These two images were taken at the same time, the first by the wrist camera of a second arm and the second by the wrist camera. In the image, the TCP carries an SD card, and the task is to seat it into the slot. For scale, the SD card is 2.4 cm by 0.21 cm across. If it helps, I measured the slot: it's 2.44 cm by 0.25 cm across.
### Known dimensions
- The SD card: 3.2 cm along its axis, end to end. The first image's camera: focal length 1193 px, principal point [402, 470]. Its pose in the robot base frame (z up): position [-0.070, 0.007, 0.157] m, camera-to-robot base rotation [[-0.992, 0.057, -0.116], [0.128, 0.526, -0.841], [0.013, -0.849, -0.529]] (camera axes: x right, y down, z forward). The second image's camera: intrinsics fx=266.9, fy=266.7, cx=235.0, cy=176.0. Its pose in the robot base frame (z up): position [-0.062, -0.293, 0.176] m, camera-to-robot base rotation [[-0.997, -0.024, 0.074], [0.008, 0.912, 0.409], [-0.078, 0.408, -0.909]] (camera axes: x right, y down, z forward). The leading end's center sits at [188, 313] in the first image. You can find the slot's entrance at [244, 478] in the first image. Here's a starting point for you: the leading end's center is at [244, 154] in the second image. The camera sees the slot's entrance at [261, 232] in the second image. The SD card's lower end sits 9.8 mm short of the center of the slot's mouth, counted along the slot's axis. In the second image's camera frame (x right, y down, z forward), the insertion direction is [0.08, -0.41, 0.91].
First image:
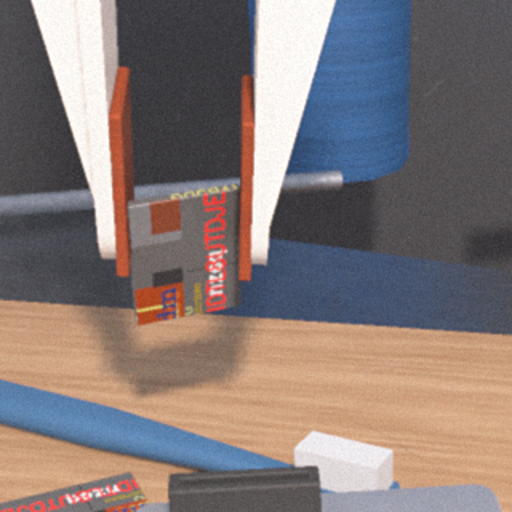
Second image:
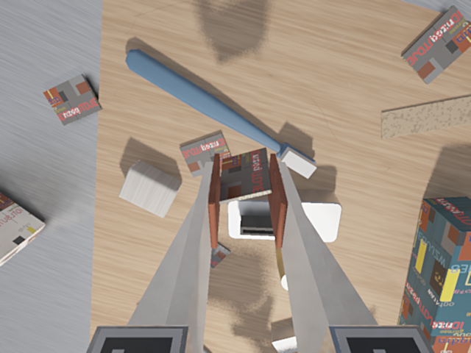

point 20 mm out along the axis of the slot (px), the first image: [238, 386]
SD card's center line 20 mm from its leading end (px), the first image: [185, 241]
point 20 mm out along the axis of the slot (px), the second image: [262, 253]
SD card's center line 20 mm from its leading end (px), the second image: [244, 179]
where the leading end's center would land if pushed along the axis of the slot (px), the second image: [245, 148]
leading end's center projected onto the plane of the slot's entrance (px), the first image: [191, 352]

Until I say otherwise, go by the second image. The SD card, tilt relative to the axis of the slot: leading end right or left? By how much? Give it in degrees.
3.3 degrees left

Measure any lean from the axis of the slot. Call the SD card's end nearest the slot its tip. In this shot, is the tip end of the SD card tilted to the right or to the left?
It's tilted to the left.

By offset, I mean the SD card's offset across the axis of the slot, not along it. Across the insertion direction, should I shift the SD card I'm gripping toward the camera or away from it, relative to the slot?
I should shift it away from the camera.

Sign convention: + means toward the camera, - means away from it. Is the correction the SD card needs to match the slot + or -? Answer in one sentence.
The correction is -.

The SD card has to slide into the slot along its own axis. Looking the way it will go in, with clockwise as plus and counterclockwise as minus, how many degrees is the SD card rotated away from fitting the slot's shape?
-17.8°

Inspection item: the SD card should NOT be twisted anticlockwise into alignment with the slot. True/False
True

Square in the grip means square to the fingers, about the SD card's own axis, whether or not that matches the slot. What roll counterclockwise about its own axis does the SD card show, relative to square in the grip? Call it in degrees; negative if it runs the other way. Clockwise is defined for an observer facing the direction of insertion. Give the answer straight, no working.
19.0

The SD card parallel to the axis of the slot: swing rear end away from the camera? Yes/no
no

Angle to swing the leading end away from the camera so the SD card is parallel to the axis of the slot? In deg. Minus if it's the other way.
16.2
